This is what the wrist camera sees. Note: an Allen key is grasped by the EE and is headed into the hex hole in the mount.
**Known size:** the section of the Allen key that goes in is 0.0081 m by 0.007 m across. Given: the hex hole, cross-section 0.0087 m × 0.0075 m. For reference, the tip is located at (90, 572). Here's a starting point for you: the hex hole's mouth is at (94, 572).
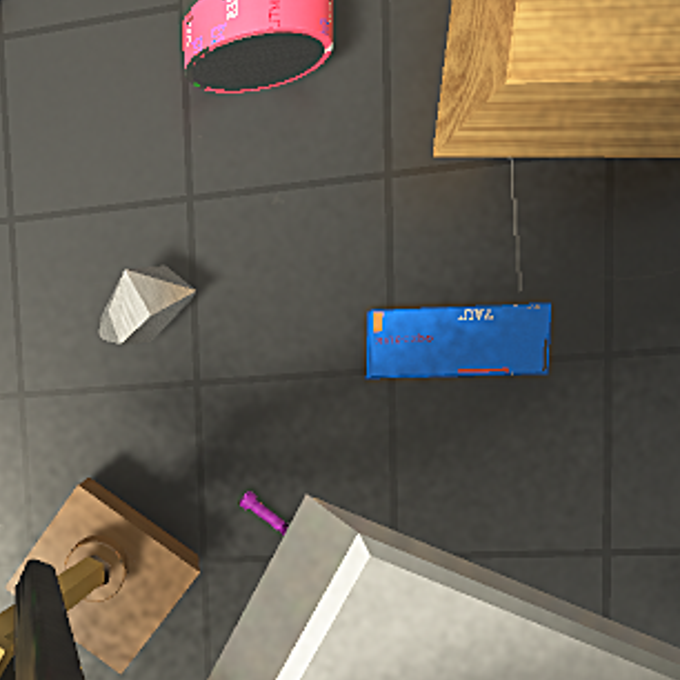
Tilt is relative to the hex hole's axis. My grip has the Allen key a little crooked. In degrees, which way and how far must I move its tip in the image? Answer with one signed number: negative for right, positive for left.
9°
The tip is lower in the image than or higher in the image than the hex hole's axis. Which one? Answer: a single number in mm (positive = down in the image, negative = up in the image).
-0.9
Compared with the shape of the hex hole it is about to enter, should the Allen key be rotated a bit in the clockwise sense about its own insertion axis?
Yes
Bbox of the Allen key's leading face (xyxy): [77, 558, 103, 586]
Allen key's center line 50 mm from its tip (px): (11, 630)
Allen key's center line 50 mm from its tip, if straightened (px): (55, 632)
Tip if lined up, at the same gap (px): (91, 576)
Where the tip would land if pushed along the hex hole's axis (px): (92, 568)
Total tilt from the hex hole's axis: 9°
